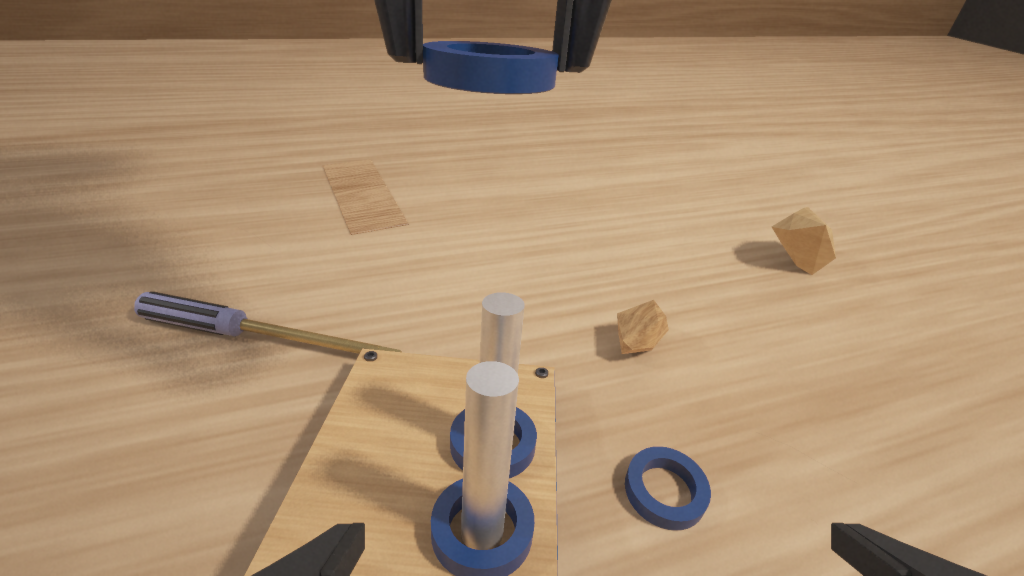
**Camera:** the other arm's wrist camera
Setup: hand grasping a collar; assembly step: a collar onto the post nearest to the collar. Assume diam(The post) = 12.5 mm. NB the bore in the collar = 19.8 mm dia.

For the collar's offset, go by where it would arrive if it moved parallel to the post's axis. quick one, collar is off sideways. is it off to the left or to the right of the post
to the left

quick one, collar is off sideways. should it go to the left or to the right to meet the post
to the right

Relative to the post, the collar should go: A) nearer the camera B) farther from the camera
B
